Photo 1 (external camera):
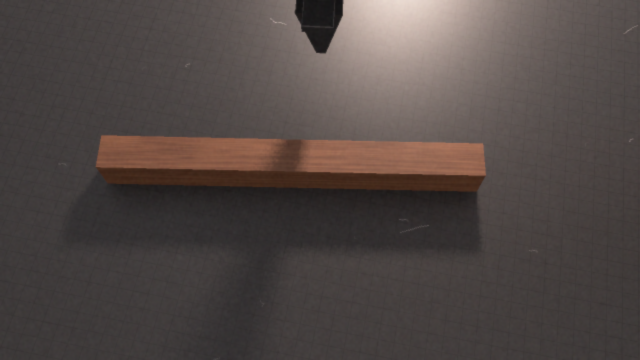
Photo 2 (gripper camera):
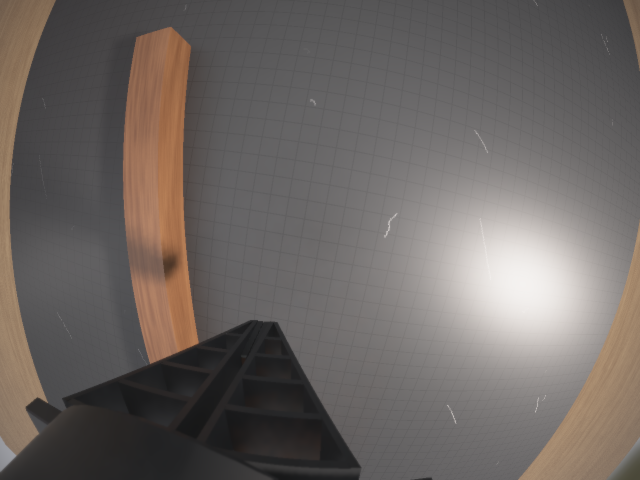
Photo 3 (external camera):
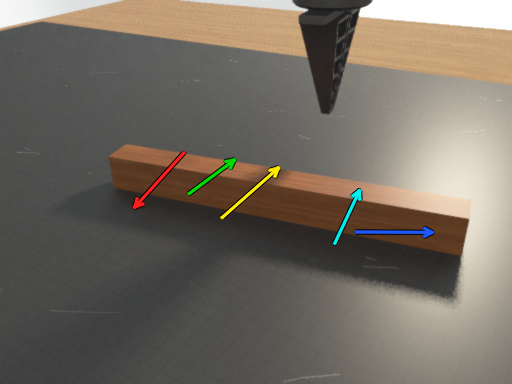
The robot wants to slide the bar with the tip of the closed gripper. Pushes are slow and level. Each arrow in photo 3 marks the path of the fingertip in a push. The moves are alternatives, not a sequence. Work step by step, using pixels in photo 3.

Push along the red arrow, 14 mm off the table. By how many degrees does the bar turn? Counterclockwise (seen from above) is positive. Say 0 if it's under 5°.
Center of mass: (272, 193)
Path: (183, 152) to (134, 207)
Looking along the push, its line passes 93 mm right of the center of mass.
Pushing on the right turns it counterclockwise.
Answer: 27

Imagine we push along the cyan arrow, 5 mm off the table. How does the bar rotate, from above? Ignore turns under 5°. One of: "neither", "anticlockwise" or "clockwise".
Center of mass: (272, 193)
Path: (334, 243) to (359, 190)
Looking along the push, its line passes 57 mm right of the center of mass.
Pushing on the right turns it counterclockwise.
Answer: anticlockwise
